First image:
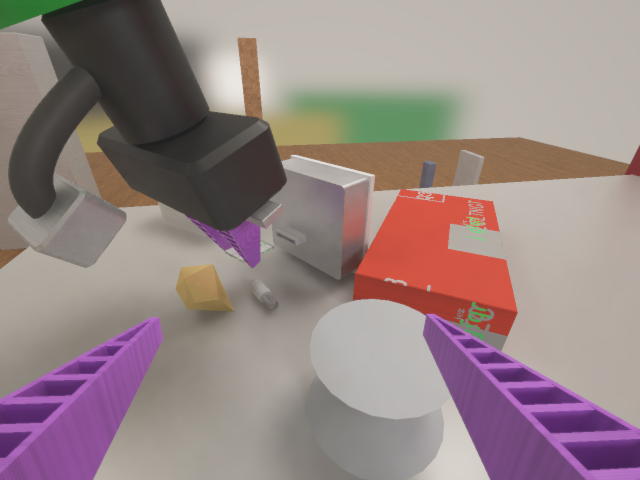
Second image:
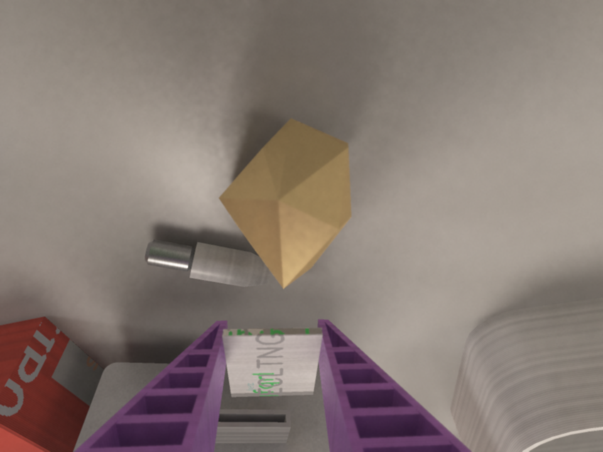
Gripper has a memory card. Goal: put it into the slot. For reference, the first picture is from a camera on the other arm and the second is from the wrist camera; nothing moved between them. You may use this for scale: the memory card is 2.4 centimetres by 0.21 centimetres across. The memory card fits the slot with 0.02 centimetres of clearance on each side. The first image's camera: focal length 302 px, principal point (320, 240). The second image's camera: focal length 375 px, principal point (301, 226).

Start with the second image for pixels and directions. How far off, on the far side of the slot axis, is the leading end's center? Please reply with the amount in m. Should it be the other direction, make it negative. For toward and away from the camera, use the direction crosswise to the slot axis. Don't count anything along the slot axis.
0.001
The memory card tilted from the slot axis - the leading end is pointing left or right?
right
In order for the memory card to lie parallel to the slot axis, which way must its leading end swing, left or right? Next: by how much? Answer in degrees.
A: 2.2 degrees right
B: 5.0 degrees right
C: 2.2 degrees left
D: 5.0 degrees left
D
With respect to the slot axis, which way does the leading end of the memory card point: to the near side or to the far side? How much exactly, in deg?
2.1 degrees to the far side
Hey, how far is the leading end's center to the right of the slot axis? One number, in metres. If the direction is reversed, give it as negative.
0.006
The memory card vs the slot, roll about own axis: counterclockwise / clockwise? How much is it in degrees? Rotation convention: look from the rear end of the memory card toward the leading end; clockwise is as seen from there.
0.0 degrees
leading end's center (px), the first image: (264, 242)
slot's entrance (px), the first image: (285, 237)
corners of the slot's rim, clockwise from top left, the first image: (276, 232), (294, 241), (294, 244), (276, 234)
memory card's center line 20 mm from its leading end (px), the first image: (246, 251)
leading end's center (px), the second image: (272, 392)
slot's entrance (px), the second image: (248, 418)
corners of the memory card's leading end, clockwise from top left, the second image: (232, 390), (312, 388), (312, 395), (231, 397)
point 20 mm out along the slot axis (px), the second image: (252, 387)
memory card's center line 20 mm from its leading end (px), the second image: (272, 357)
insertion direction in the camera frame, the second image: [-0.14, 0.77, 0.63]
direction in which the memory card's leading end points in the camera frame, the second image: [-0.05, 0.75, 0.66]
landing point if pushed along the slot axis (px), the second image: (267, 418)
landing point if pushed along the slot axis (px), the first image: (280, 235)
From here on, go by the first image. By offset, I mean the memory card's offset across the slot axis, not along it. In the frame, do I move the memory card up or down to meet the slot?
down
